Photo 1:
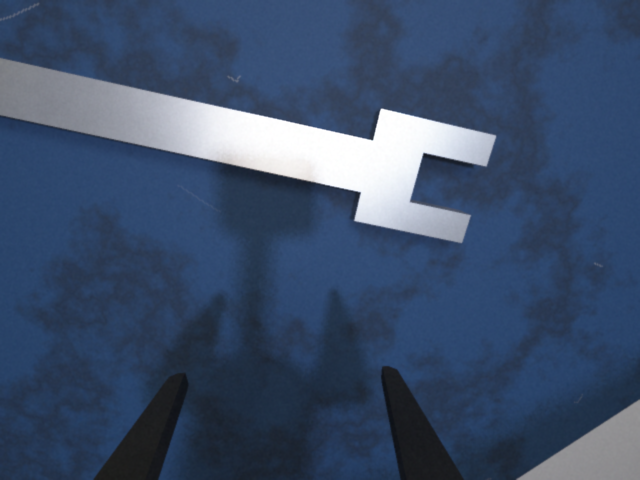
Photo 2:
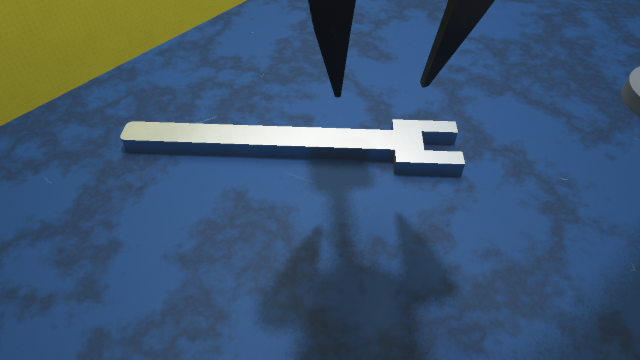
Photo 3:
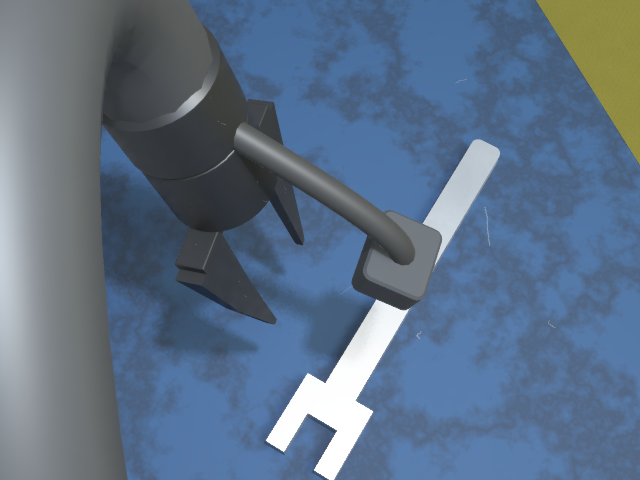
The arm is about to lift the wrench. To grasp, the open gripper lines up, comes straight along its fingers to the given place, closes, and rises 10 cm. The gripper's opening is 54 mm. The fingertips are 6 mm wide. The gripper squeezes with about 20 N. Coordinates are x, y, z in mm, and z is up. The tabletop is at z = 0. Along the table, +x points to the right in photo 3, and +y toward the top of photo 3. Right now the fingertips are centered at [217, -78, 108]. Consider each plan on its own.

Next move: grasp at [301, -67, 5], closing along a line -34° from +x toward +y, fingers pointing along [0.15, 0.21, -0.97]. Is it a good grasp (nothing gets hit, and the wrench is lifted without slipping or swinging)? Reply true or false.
true

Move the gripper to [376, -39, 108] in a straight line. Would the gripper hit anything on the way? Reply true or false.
false

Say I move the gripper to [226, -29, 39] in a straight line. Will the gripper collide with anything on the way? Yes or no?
No

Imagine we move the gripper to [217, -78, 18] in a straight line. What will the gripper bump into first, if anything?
Nothing

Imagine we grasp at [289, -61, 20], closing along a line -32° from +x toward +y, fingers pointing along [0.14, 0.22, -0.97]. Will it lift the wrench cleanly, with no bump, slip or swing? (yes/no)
no

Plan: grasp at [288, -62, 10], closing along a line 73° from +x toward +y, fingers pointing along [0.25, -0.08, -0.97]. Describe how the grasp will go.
A finger hits the wrench on the way in.

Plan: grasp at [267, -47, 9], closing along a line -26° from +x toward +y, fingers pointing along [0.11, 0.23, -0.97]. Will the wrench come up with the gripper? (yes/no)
no

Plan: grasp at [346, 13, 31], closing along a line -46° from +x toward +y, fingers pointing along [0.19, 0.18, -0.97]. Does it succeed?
No.
